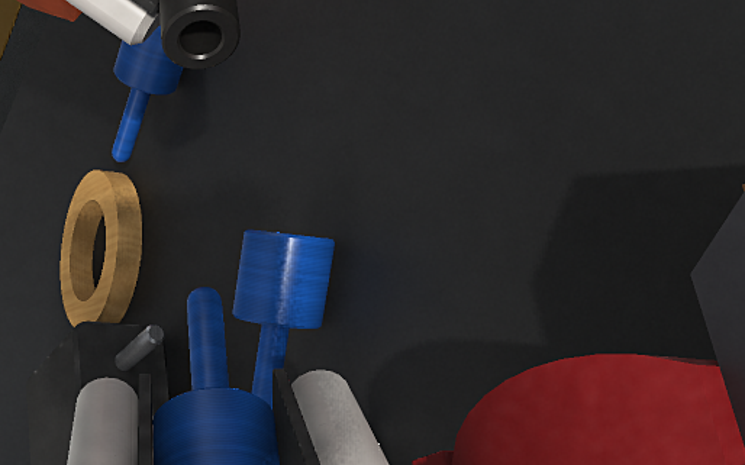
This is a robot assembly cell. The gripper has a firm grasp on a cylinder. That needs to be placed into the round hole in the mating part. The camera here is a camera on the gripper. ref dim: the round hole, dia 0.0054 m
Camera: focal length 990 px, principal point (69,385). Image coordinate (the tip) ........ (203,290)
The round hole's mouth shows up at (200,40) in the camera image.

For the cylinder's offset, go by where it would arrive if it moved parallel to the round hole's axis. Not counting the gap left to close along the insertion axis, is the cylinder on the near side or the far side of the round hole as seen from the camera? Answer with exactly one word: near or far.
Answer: far

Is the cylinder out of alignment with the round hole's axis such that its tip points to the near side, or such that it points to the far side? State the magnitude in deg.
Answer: Far side, 2 degrees

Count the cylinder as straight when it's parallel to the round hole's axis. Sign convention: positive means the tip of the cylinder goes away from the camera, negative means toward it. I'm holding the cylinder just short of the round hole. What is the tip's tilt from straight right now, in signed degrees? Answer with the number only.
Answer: 2
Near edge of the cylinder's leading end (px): (202,285)
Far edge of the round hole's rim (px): (202,56)
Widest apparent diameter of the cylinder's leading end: 16 px
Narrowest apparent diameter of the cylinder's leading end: 10 px
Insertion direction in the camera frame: [0.01, -0.85, 0.52]
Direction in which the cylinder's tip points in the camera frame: [0.02, -0.83, 0.56]
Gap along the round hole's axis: 23 mm
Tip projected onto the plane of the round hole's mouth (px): (193,167)
